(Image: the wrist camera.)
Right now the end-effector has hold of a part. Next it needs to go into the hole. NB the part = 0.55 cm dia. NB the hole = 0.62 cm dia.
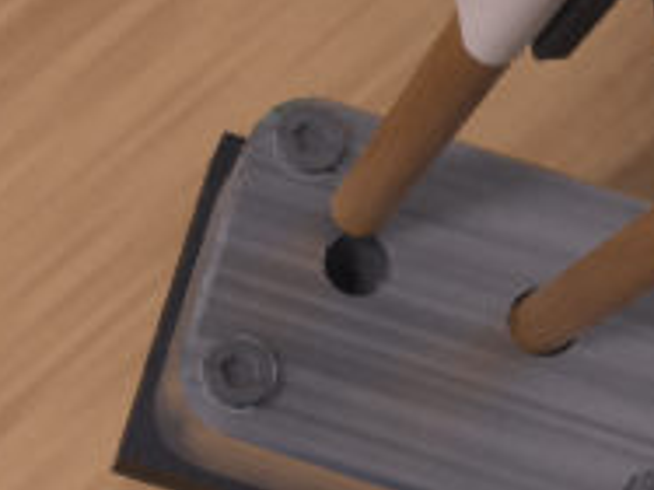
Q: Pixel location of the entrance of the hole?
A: [358, 262]
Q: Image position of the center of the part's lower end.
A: [360, 208]
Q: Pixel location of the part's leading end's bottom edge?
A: [362, 236]
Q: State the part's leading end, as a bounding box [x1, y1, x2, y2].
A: [331, 180, 390, 236]
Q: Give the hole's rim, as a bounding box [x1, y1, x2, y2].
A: [324, 230, 391, 295]
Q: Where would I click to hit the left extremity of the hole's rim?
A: [324, 262]
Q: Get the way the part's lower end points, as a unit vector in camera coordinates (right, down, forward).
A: [-0.03, 0.23, 0.97]
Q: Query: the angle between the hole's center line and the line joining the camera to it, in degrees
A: 20 deg
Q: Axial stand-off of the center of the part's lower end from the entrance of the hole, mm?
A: 3 mm
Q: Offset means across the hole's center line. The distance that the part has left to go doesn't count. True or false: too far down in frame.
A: False
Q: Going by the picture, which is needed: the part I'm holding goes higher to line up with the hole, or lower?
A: lower
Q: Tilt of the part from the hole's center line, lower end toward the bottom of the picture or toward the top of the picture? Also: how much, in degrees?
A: down, 4 deg
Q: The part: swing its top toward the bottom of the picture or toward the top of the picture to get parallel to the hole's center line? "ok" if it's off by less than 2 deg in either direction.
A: down
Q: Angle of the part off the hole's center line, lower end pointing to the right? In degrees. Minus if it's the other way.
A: -1
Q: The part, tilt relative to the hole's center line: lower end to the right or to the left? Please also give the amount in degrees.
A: left, 1 deg
